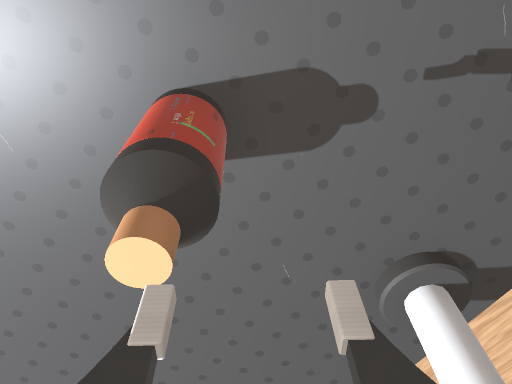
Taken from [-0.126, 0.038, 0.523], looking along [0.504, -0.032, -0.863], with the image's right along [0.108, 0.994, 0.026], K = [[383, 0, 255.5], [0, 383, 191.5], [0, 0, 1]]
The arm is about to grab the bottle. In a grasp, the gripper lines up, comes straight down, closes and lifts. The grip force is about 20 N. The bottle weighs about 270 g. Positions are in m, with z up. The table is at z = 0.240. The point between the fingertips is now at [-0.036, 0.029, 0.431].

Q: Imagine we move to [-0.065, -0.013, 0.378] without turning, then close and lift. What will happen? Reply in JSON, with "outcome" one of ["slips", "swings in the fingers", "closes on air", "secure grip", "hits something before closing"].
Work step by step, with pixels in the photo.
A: Open fingertips: [80, 157] and [199, 155]
Their height above the table: 0.138 m
Way in: clear.
Between the pads: nothing. They close 0.024 m to the side of it.
Answer: {"outcome": "closes on air"}

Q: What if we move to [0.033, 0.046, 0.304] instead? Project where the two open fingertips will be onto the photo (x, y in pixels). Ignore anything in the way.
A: [249, 228] and [318, 226]

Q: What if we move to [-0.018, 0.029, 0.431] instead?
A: [186, 328] and [326, 324]

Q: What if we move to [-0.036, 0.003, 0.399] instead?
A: [124, 240] and [246, 237]

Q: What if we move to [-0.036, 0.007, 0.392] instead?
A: [138, 228] and [255, 225]
